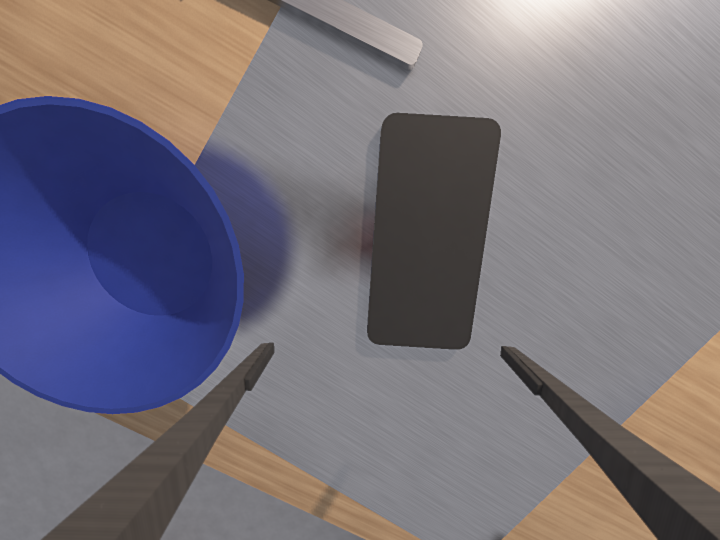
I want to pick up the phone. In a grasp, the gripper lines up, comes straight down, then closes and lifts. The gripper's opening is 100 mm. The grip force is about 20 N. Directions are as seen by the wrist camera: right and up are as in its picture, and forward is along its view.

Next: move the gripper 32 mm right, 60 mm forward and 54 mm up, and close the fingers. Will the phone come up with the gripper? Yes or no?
Yes

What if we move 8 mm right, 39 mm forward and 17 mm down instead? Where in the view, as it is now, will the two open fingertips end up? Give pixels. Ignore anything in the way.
[307, 359] and [483, 361]

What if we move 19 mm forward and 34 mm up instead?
[285, 271] and [482, 273]

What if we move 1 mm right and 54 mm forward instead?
[299, 325] and [461, 327]

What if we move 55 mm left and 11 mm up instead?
[151, 322] and [375, 325]

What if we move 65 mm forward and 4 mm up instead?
[302, 315] and [454, 317]

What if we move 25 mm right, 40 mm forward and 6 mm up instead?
[338, 319] and [512, 321]

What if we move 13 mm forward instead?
[281, 340] and [488, 343]
